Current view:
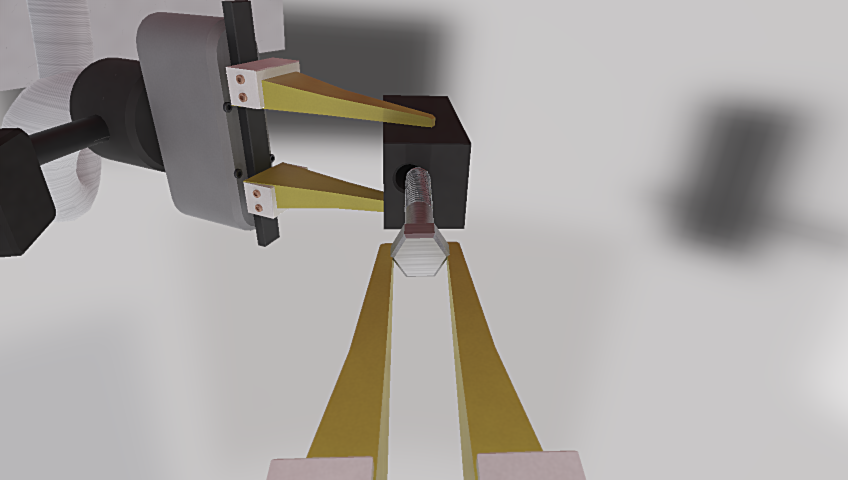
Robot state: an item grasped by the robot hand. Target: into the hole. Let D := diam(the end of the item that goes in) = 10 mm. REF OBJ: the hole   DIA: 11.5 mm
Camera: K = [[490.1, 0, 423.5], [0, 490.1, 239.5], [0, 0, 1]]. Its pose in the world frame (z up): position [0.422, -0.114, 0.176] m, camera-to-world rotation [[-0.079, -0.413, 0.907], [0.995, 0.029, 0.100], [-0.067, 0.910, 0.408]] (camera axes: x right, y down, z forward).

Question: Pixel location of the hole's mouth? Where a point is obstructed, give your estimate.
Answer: (409, 178)
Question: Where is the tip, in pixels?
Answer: (417, 178)
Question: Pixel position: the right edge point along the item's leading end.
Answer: (429, 176)
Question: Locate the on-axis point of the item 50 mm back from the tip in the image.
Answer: (419, 245)
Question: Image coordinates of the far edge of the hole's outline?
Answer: (411, 191)
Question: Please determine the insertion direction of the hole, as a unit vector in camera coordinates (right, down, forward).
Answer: [-0.07, -0.49, 0.87]
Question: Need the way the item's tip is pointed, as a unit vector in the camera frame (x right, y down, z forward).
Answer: [-0.02, -0.53, 0.85]
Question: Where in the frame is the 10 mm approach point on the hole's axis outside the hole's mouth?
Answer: (410, 188)
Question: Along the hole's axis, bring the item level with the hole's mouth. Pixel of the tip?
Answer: (417, 175)
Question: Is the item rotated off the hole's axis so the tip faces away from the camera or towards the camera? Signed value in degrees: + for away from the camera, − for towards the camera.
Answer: -2.3
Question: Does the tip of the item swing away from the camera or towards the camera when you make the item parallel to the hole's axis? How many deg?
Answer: Away, 2.3°
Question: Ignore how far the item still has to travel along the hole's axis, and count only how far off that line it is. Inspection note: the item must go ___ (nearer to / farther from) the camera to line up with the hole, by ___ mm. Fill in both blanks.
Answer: Farther from, 1 mm
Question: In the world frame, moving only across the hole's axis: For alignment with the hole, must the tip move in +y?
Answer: No
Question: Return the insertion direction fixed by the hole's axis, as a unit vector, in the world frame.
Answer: [1.00, 0.00, -0.08]
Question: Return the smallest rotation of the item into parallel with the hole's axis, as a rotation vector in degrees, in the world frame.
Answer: [0, -3, -3]
